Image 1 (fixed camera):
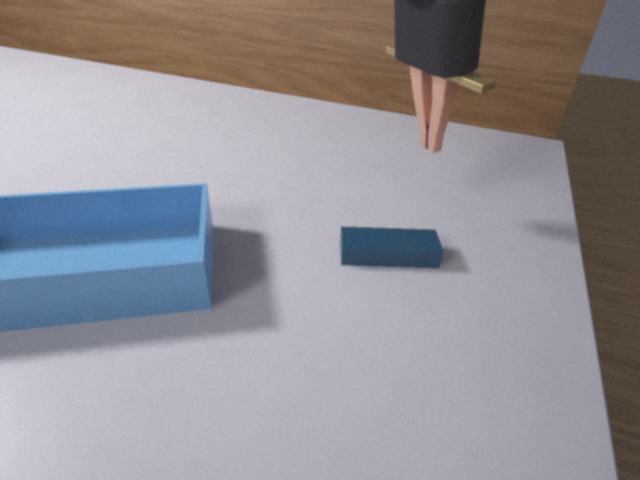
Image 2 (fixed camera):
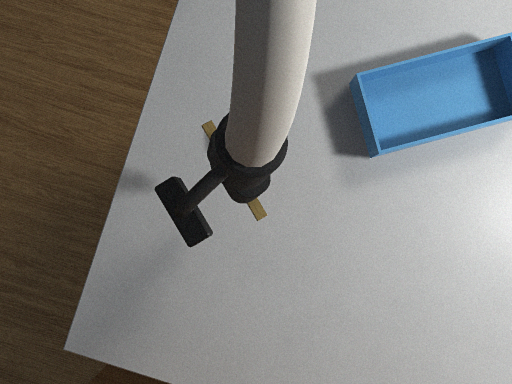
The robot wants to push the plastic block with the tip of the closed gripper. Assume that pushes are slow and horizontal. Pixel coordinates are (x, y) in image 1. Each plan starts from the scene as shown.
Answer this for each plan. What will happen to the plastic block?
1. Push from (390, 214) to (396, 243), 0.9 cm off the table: It slides, and turns clockwise by about 25° (seen from above).
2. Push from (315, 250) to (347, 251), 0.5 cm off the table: It slides along with almost no turn.
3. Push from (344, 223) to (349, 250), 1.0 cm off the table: It slides, and turns counterclockwise by about 35° (seen from above).
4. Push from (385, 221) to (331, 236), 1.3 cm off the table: It slides, and turns counterclockwise by about 15° (seen from above).
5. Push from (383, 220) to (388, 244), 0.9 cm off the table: It slides along with almost no turn.
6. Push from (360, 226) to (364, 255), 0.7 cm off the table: It slides, and turns counterclockwise by about 40° (seen from above).
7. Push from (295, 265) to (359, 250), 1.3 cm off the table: It slides along with almost no turn.
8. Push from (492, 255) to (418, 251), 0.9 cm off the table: It slides along with almost no turn.
